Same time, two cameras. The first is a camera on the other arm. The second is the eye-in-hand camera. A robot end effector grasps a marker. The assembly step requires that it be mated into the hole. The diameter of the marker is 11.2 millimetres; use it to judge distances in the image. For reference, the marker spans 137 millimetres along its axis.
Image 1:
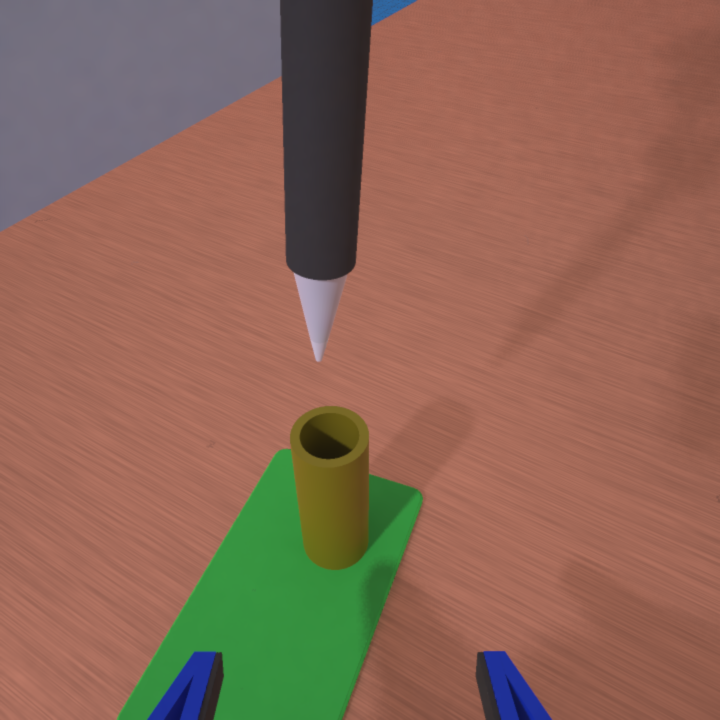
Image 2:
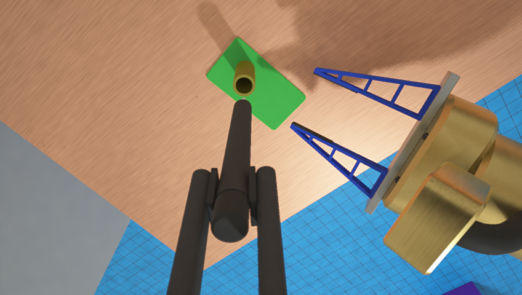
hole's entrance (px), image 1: (329, 435)
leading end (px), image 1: (318, 359)
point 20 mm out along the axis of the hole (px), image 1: (325, 367)
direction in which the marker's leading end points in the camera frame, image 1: [-0.05, 0.73, 0.68]
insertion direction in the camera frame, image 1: [0.01, 0.72, 0.70]
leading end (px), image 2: (243, 98)
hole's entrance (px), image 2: (244, 85)
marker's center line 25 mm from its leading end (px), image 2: (242, 109)
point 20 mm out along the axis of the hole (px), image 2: (243, 94)
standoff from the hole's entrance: 22.7 mm
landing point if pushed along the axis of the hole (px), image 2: (244, 87)
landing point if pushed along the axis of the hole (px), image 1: (324, 438)
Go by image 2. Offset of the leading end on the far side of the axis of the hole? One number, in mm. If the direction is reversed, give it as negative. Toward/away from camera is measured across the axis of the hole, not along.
1.2
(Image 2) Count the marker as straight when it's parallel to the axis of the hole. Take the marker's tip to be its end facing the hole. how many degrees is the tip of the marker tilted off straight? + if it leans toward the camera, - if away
-4°
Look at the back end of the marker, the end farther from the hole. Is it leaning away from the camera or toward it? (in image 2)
Toward it
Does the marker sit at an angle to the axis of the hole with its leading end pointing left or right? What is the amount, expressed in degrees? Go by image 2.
0°
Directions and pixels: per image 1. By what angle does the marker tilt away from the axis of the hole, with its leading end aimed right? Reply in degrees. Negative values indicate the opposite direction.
-4
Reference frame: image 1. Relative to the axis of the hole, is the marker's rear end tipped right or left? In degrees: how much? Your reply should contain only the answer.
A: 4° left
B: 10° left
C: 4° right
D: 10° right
C
